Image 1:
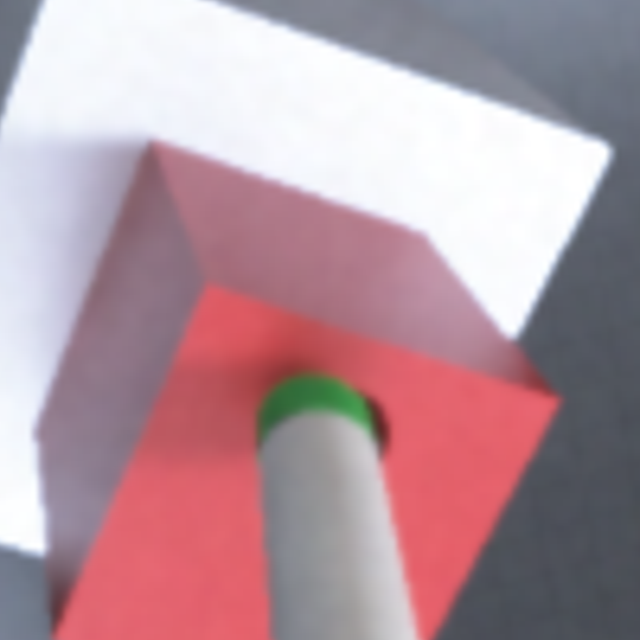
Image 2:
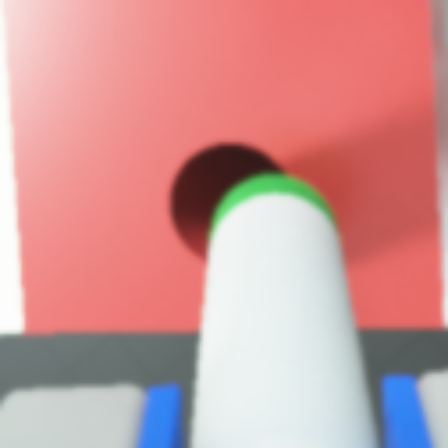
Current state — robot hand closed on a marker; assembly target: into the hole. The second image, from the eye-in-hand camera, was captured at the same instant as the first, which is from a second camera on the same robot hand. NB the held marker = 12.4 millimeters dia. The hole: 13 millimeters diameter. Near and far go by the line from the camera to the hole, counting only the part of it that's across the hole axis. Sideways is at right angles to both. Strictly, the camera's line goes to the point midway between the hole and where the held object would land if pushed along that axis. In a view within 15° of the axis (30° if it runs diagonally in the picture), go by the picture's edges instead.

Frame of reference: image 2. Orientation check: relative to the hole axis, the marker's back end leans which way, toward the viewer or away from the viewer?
toward
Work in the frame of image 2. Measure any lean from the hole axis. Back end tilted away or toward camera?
toward
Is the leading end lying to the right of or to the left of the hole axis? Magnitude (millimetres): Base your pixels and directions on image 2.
5.1 mm right
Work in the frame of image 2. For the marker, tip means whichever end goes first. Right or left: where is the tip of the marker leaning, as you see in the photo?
left
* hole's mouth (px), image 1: [333, 438]
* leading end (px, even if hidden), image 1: [310, 420]
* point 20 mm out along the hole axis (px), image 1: [376, 531]
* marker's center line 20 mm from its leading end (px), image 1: [324, 516]
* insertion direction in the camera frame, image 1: [-0.07, -0.40, 0.91]
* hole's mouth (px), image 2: [232, 205]
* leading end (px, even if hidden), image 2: [275, 236]
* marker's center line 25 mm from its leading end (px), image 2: [278, 306]
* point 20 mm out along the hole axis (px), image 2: [203, 270]
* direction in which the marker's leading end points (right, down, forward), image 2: [0.01, 0.01, 1.00]
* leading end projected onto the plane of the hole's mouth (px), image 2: [277, 227]
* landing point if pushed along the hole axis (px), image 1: [305, 409]
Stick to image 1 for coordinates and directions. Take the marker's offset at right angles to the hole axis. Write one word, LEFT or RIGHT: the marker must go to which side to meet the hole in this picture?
RIGHT
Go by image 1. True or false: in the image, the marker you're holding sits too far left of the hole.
True
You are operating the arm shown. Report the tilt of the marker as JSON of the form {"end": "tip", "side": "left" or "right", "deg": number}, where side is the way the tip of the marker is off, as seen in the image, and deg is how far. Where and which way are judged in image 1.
{"end": "tip", "side": "right", "deg": 7}
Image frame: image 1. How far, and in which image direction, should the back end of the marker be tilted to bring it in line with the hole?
7° to the right
